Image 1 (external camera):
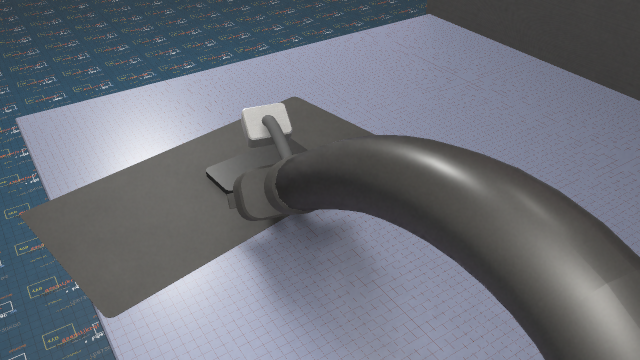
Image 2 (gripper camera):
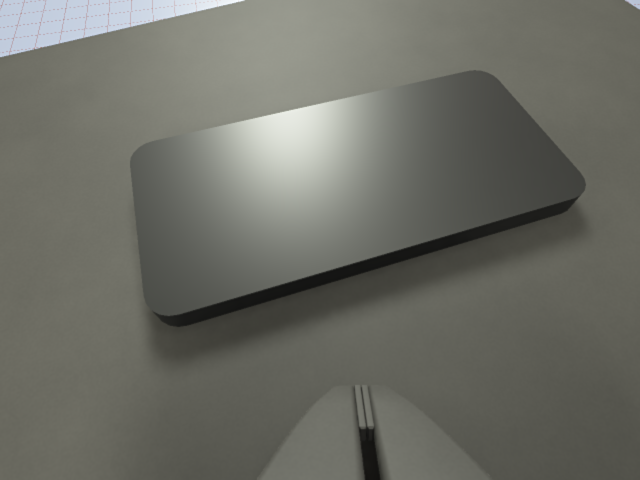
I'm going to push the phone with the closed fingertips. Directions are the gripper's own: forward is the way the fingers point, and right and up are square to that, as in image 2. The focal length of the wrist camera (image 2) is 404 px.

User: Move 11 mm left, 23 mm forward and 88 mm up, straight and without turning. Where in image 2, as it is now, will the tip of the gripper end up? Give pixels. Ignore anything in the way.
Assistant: (313, 19)

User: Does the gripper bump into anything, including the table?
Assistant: No.

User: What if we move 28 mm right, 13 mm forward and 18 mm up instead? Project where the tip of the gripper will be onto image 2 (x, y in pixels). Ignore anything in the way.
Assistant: (463, 300)

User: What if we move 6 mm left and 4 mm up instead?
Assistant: (337, 377)

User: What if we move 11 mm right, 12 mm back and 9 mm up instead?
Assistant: (415, 394)
